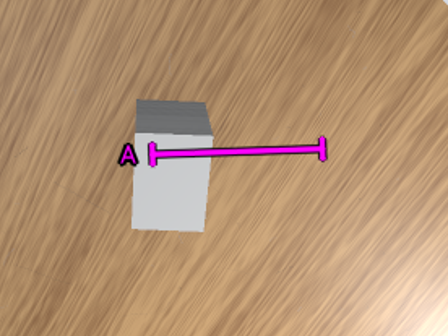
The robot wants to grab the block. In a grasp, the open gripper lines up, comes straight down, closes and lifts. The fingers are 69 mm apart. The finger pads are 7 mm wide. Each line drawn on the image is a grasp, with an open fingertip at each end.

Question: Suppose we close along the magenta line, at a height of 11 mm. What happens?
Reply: A finger hits the block on the way in.
